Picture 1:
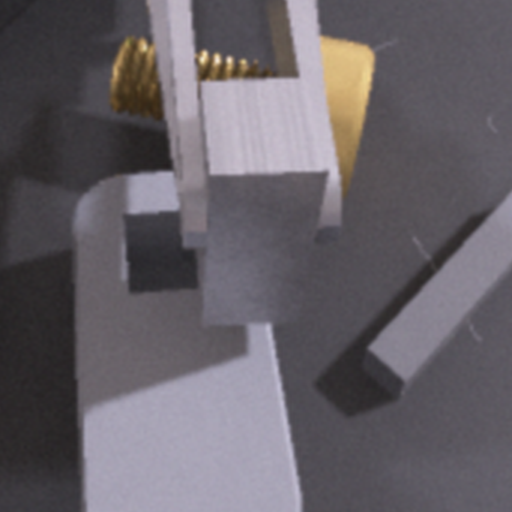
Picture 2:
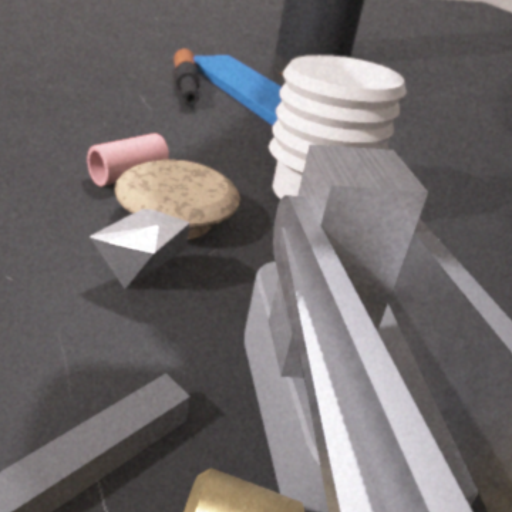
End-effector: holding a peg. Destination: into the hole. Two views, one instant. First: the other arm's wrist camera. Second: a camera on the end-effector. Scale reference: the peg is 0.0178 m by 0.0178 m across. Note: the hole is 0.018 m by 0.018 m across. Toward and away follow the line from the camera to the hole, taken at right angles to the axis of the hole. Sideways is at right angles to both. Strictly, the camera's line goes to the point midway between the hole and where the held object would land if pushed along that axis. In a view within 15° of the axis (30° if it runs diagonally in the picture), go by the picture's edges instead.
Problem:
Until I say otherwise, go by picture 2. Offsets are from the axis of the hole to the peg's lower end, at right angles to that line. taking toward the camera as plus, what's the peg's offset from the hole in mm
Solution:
-3 mm
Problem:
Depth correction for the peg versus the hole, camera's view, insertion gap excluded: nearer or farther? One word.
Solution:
nearer
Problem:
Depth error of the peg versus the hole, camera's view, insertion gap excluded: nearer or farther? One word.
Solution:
farther
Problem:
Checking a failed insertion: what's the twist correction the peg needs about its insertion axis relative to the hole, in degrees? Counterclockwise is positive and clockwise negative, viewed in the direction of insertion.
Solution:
3°
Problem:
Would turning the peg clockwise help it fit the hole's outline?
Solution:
No.
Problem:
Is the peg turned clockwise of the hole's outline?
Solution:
Yes.
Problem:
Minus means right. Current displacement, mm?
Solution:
18 mm
